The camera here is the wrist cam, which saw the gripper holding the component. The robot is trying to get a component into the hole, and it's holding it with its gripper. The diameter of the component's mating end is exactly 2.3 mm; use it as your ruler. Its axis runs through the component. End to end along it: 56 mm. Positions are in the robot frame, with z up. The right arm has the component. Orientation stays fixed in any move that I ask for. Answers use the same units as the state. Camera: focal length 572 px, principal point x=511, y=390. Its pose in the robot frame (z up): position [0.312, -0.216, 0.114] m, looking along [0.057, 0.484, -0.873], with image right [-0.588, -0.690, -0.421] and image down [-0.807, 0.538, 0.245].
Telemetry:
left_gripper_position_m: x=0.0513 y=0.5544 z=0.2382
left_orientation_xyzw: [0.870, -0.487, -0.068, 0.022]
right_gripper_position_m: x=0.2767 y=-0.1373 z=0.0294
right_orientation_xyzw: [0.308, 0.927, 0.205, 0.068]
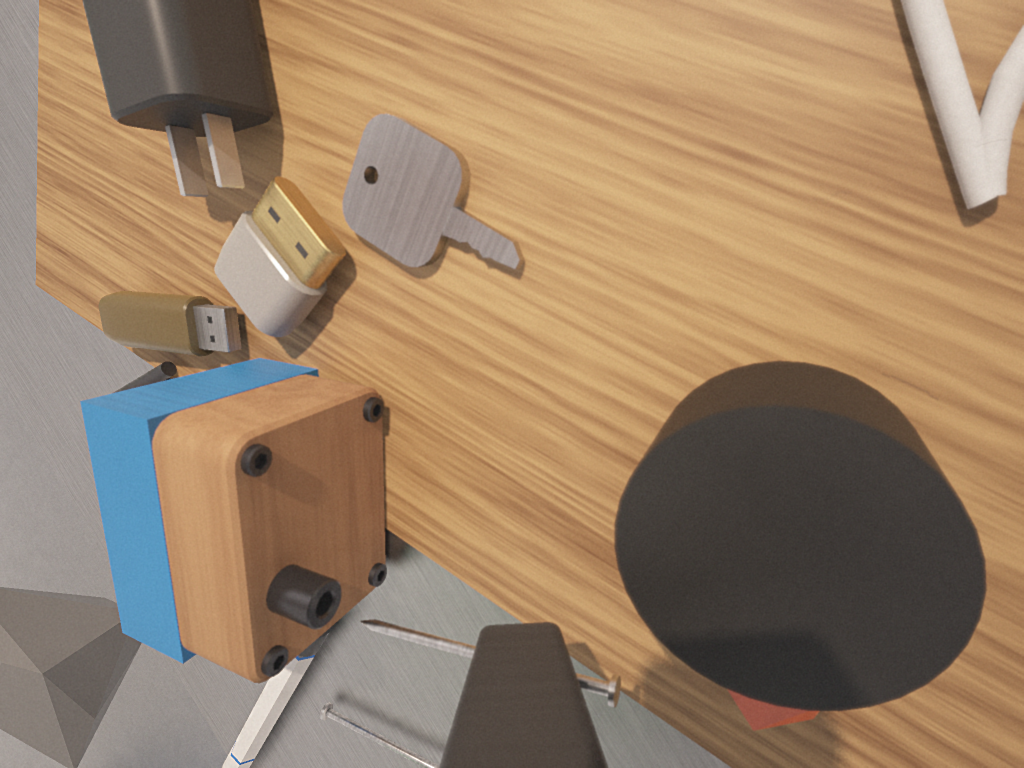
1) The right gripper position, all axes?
x=0.2767 y=-0.1373 z=0.0294
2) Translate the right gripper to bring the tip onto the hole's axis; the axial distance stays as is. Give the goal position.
x=0.2804 y=-0.1408 z=0.0336
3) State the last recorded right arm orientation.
[0.308, 0.927, 0.205, 0.068]
